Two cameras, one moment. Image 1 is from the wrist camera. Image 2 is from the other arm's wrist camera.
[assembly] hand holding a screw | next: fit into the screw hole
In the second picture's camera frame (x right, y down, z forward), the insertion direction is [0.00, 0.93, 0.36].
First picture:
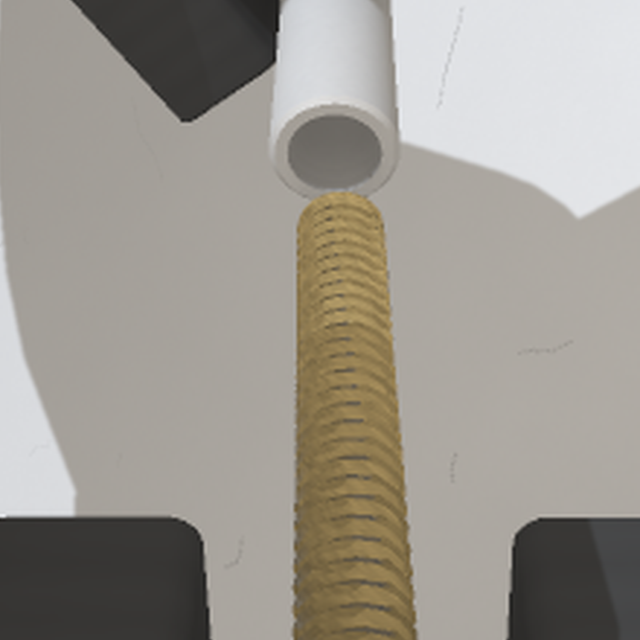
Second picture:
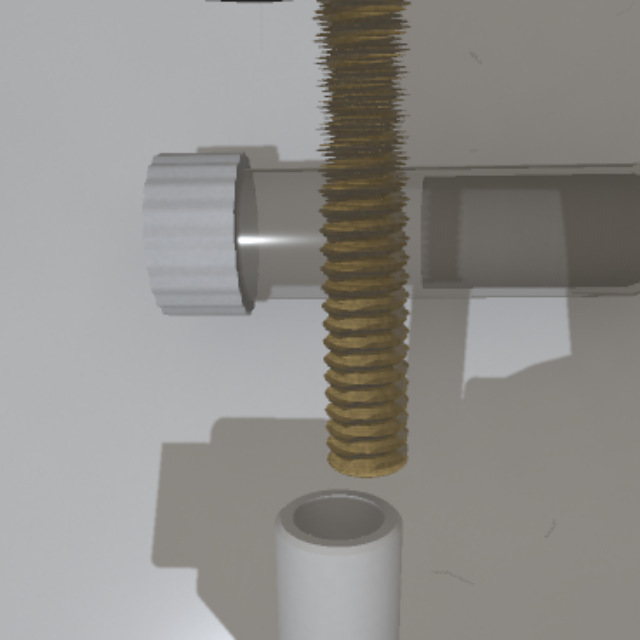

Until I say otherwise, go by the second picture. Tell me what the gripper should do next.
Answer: Shift the screw 2 mm to the left and 3 mm nearer to the camera. Then push it straight in.
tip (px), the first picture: [340, 224]
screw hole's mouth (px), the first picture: [334, 154]
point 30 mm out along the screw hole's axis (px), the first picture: [331, 516]
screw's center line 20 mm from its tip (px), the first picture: [348, 451]
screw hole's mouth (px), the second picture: [338, 516]
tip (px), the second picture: [367, 461]
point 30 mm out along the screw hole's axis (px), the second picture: [338, 46]
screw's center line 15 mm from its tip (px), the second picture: [364, 254]
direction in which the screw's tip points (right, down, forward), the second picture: [0.03, 0.93, 0.36]
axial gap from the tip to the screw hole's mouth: 3 mm
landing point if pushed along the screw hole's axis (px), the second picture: [367, 494]
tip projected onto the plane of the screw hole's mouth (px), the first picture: [340, 200]
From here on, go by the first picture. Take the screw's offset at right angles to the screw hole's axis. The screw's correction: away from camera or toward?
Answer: Toward the camera.
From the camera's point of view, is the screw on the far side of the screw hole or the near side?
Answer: The far side
